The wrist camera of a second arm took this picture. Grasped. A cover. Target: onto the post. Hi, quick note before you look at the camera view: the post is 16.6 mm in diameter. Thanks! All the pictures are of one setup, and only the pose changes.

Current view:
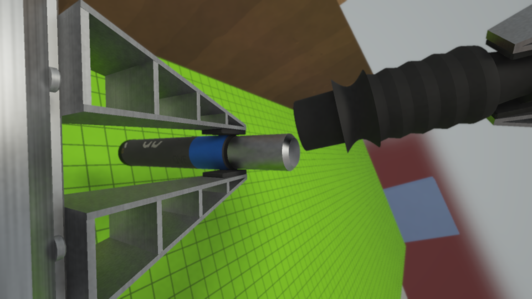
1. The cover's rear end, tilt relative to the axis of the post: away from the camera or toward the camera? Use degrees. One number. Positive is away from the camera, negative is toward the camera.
11
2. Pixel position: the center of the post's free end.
(294, 152)
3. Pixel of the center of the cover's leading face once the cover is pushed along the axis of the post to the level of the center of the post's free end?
(294, 126)

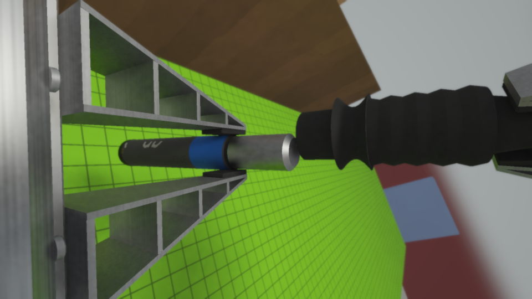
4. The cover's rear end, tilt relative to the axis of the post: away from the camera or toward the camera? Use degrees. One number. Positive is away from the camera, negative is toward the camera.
0
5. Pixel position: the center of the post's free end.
(294, 152)
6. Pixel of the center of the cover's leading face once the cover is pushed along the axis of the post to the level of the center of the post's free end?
(301, 136)

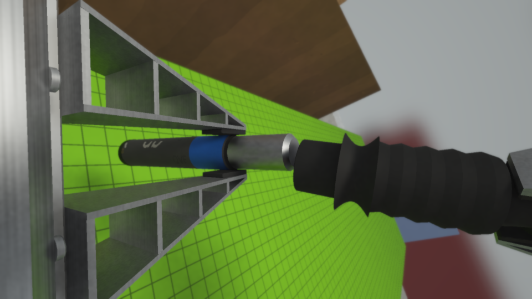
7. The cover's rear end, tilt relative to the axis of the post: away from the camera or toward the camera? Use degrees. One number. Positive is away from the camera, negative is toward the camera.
8
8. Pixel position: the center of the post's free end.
(294, 152)
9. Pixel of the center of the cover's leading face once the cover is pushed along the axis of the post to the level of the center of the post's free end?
(293, 164)

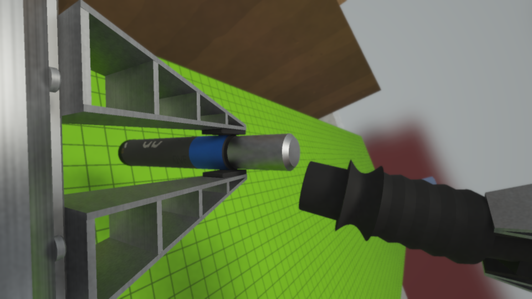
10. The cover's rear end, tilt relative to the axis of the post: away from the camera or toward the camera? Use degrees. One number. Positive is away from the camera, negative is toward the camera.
14
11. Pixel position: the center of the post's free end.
(294, 152)
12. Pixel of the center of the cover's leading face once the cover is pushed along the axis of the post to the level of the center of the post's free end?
(297, 184)
